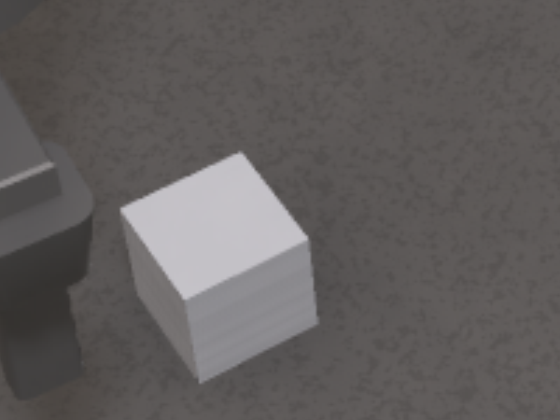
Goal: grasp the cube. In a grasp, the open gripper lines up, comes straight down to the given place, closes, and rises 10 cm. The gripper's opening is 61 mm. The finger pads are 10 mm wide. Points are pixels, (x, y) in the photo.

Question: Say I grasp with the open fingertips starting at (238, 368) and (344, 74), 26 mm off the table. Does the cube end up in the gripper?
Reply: No
